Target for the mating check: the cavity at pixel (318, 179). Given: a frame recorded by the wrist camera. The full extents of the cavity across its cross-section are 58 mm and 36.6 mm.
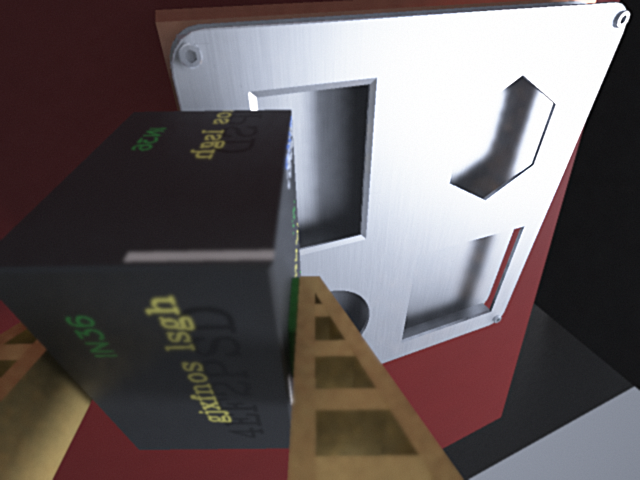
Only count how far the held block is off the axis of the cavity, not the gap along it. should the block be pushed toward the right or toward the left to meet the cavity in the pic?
toward the right

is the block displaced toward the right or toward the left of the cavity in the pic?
toward the left

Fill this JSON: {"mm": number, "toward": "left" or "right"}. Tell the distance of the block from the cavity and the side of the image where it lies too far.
{"mm": 32.1, "toward": "left"}

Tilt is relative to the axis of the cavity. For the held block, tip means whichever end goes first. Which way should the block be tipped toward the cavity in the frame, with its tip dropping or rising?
dropping

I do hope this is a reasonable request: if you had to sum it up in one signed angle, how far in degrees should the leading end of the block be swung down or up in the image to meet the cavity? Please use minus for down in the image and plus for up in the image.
-5°

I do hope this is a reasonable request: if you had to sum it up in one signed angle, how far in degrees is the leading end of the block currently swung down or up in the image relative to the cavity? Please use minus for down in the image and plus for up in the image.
+5°

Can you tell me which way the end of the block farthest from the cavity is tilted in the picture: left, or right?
Left

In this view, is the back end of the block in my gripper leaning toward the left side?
Yes

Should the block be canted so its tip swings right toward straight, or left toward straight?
Left
